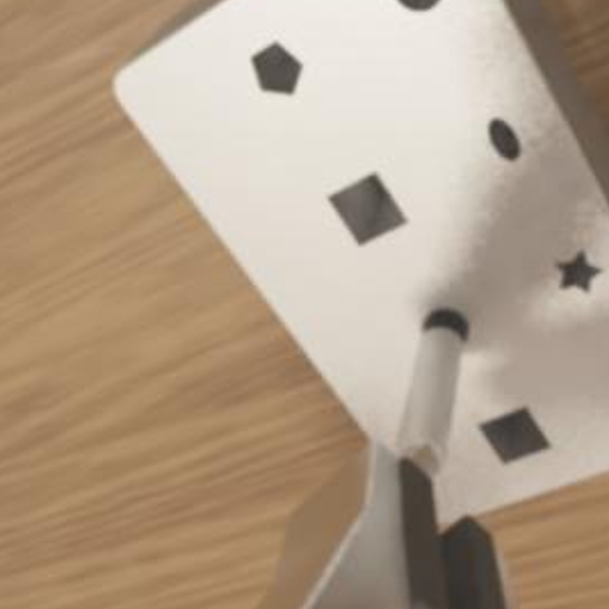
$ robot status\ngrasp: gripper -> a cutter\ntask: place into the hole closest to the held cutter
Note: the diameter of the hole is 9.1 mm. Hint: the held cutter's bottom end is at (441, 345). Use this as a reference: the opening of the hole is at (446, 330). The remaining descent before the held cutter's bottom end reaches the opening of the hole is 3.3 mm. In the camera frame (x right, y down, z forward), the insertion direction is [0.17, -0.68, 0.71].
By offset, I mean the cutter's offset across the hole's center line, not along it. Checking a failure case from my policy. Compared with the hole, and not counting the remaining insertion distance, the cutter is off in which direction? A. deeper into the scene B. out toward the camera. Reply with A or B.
A
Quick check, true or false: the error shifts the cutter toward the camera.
False
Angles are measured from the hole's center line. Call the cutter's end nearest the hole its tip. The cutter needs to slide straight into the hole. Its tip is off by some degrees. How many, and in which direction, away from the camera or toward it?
2.9 degrees, away from the camera.
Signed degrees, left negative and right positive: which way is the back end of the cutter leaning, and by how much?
+2.3°
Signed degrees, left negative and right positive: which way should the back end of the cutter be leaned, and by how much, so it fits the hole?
-2.3°
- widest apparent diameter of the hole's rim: 46 px
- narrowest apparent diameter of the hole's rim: 39 px
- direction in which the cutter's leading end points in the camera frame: [0.12, -0.65, 0.75]
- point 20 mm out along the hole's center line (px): (430, 389)
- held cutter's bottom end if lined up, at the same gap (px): (443, 340)
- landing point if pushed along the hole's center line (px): (443, 336)
